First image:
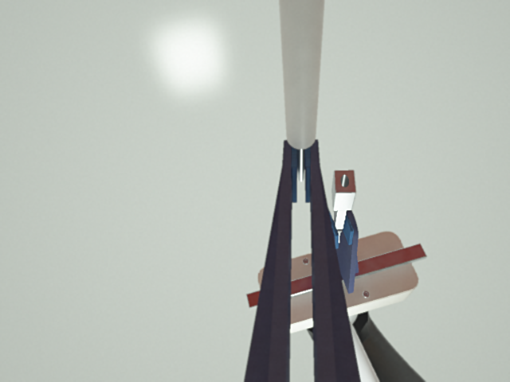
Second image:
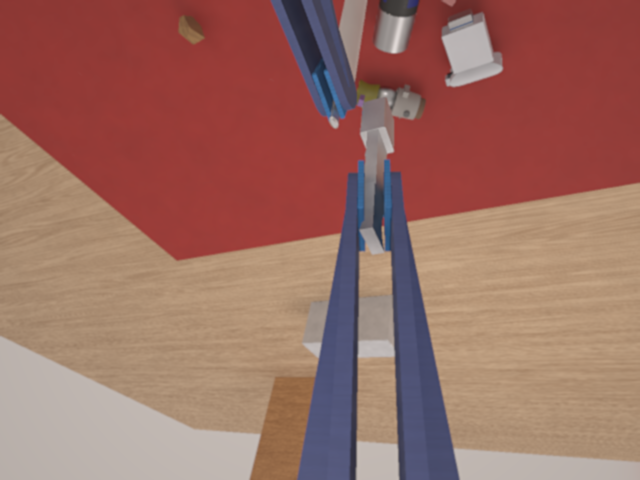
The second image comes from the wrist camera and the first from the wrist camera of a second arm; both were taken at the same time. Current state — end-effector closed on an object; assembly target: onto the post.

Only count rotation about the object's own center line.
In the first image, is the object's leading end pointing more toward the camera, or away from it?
Toward
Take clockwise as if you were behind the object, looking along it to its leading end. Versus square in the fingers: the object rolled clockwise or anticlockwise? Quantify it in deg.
16° anticlockwise
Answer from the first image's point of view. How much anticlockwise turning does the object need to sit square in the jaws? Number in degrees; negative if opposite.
16
